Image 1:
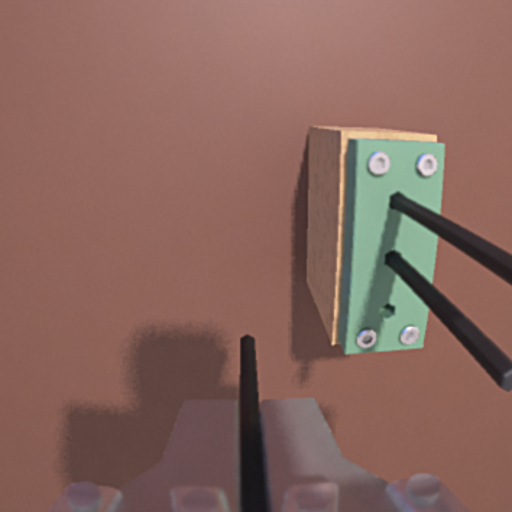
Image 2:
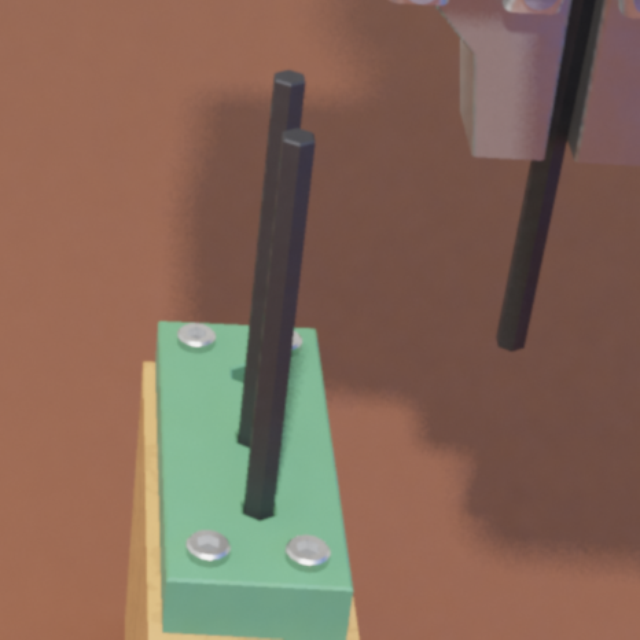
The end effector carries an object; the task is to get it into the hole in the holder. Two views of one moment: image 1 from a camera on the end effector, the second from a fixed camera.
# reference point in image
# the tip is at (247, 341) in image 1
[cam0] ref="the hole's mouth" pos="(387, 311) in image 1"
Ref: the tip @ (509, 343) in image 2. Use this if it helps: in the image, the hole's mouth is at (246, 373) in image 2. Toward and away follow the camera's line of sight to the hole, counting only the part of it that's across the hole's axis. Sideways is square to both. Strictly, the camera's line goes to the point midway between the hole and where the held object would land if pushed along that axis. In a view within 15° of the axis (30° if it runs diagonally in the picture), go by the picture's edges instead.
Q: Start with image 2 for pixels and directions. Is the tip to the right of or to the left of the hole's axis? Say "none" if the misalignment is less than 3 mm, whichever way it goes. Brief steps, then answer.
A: Tip at (509, 343), hole at (246, 373)
Gap along the axis ≈ 4.4 mm
Pushed straight in, it lands at (505, 368)
Its miss has a component of 256.0 px right
Scale that way ≈ 6.92 px/mm
Offset = 256.0 / 6.92 = 37.0 mm
Answer: Right
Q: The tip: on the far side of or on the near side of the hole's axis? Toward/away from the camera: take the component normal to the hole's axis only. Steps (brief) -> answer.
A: Image 2: tip at (509, 343), hole at (246, 373)
Image 1: tip at (247, 341), hole at (387, 311)
Let g be the gap along the axis, d the offset away from image 2's camera, and s the offset to the right in image 2
s ≈ 37.0 mm
In image 2 it looks 8.7 mm out along the axis: 0.81 g + 0.58 d - 0.04 s = 8.7
In image 1 it looks -33.2 mm across the axis (right is positive): -0.75 d - 0.66 s = -33.2
Solving: g = 4.2 mm, d = 11.7 mm
Answer: Far side
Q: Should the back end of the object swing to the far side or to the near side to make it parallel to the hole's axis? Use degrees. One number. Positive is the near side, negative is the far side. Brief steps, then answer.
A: Tip at (509, 343)
50 mm back along its center line: (569, 49)
If it were straight, that would be at (562, 40)
The difference has a component of 7.4 px to the near side
At about 3.25 px/mm, that's 7.4 / 3.25 = 2.3 mm
Its back end leans asin(2.3 / 50) = 3° that way, so its tip points to the far side
Answer: -3
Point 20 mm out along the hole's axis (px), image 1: (413, 348)
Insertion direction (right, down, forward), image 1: [-0.06, -0.30, 0.95]
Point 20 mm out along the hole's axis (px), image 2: (257, 259)
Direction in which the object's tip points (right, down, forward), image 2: [-0.03, 0.84, 0.54]
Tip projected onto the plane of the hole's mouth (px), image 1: (246, 333)
